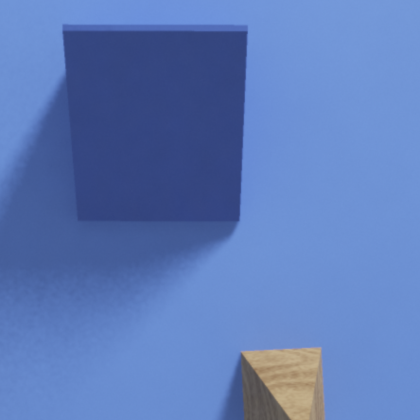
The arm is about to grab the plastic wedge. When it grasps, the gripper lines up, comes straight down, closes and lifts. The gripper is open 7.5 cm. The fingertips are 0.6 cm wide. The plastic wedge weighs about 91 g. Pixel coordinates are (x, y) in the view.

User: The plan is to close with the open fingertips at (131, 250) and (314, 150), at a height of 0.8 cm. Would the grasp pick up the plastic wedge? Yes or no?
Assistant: No
